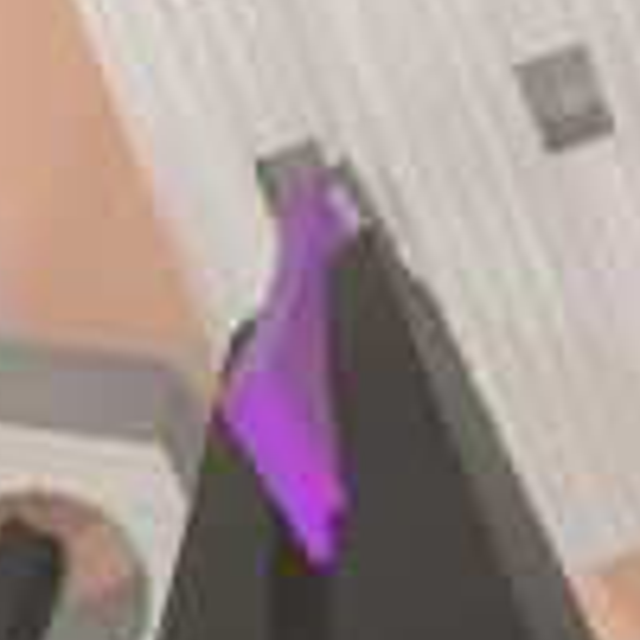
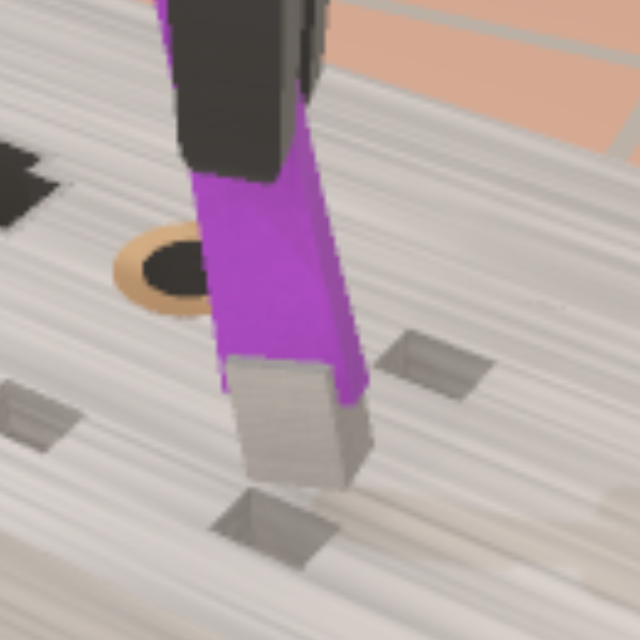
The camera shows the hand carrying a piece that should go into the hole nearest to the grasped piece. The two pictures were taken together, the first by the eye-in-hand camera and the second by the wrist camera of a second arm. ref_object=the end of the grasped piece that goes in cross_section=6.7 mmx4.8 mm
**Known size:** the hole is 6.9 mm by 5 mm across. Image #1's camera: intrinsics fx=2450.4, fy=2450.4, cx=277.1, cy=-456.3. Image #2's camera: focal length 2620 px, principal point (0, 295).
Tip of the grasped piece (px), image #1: (343, 218)
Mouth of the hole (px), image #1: (302, 194)
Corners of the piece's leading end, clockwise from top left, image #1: (287, 193), (346, 156), (398, 243), (339, 279)
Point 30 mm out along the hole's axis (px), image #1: (302, 398)
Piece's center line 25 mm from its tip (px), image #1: (322, 313)
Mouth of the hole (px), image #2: (275, 527)
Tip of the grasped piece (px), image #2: (311, 465)
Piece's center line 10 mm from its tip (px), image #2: (285, 332)
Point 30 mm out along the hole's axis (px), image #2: (270, 135)
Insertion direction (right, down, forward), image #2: [0.07, 0.79, 0.61]
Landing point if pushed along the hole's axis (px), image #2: (311, 511)
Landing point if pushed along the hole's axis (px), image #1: (342, 195)

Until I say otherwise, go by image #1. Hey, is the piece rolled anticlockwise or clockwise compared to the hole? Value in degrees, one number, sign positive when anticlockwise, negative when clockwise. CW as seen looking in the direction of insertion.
11

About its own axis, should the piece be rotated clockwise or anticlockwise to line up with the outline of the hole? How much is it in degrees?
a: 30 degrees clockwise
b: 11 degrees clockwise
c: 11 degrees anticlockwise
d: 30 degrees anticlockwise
b

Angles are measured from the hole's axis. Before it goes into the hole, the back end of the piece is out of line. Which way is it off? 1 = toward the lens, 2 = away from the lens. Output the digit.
1

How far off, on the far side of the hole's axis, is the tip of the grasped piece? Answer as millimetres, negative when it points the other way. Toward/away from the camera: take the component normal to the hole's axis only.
0.2

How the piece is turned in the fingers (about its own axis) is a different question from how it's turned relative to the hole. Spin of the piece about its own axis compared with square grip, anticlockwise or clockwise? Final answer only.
Clockwise

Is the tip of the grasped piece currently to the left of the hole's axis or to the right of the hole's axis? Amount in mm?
2.8 mm right

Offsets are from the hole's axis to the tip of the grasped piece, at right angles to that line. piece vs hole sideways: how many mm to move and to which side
2.8 mm, left

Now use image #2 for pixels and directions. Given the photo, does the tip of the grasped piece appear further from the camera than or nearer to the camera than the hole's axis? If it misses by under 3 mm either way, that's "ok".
ok

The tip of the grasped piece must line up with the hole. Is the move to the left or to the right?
Left

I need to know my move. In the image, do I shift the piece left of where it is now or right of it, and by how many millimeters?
Left of it, 2.3 mm
